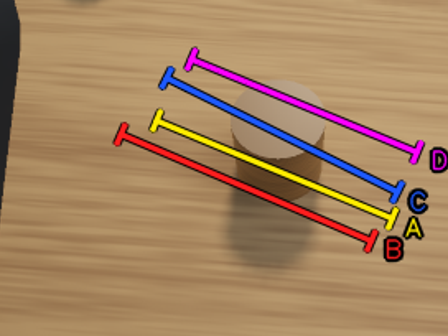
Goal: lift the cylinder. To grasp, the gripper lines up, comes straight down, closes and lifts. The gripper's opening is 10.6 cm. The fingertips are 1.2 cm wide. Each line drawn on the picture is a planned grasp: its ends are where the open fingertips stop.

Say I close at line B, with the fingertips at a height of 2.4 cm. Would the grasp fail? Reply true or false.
true
